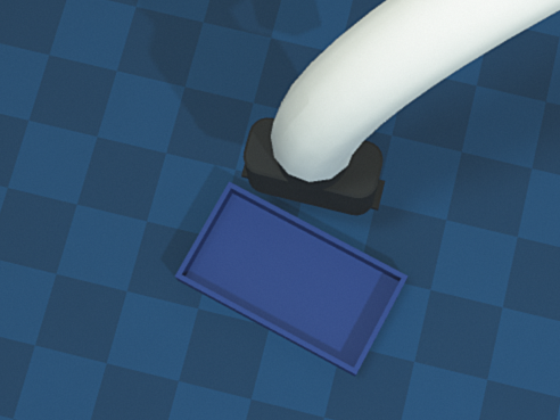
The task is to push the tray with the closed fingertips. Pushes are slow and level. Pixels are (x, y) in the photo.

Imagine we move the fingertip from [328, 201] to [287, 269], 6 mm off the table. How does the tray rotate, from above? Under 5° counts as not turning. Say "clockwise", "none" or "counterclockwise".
counterclockwise
